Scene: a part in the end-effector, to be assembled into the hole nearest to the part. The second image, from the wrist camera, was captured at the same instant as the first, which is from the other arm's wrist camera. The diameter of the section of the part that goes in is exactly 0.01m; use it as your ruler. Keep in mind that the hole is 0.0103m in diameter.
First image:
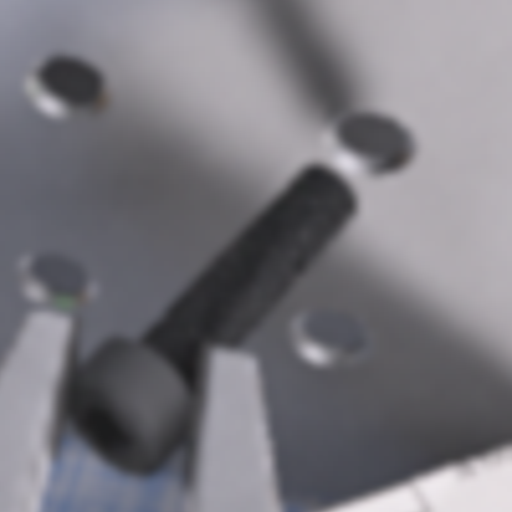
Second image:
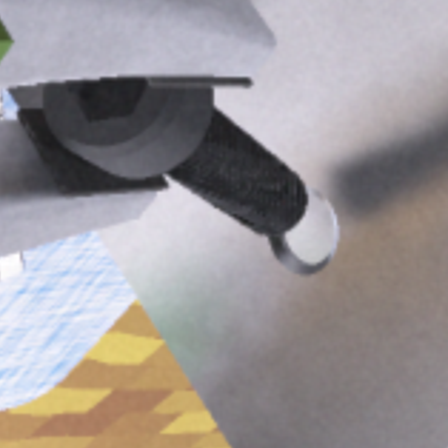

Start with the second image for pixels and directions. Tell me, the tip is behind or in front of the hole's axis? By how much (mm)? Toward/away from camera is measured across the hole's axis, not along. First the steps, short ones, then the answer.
The second image: tip at [275, 202], hole at [301, 230]
The first image: tip at [330, 190], hole at [369, 143]
Let g be the gap along the axis, d the offset away from the second image's camera, and s the offset downward in the second image
s ≈ -4.4 mm
In the second image it looks 3.0 mm out along the axis: 0.64 g + 0.77 d + 0.01 s = 3.0
In the first image it looks -4.8 mm across the axis (right is positive): 0.8 d + 0.61 s = -4.8
Solving: g = 7.9 mm, d = -2.6 mm
So: in front, 2.6 mm
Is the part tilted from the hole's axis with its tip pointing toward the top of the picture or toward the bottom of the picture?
down
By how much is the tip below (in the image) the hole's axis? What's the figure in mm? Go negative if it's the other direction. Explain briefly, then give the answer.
Tip at [275, 202], hole at [301, 230]
Gap along the axis ≈ 8.0 mm
Pushed straight in, it lands at [311, 197]
Its miss has a component of 30.7 px toward the top of the picture
Scale that way ≈ 6.98 px/mm
Offset = 30.7 / 6.98 = 4.4 mm
So: -4.4
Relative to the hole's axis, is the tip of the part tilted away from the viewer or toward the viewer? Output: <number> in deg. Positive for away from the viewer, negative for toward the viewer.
24
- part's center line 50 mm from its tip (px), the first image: [111, 425]
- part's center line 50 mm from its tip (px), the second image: [114, 85]
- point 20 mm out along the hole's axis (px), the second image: [204, 246]
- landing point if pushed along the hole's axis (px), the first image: [335, 148]
